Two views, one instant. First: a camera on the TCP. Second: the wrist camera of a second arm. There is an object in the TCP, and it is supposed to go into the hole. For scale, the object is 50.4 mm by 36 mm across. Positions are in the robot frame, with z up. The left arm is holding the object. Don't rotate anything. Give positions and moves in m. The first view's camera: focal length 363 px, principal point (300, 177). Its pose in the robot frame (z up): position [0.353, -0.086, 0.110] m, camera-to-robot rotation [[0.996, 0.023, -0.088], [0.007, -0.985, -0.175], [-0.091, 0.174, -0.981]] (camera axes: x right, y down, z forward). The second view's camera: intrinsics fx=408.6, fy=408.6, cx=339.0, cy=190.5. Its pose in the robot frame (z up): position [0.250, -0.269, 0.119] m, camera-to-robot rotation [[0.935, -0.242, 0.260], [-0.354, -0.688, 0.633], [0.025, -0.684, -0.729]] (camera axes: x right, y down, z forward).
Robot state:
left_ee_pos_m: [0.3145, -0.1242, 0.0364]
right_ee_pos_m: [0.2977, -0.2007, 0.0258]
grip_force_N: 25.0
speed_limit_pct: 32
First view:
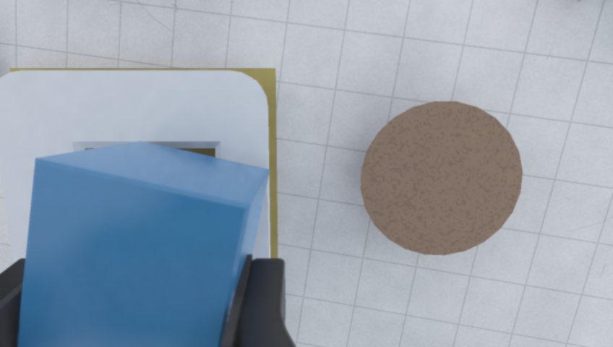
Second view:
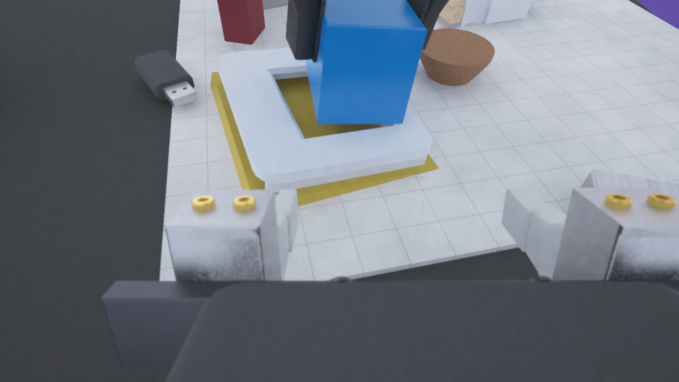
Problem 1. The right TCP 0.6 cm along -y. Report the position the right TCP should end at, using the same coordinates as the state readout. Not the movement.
[0.2977, -0.2067, 0.0258]
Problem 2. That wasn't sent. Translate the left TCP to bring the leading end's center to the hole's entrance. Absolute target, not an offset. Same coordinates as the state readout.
[0.3034, -0.1236, 0.0366]
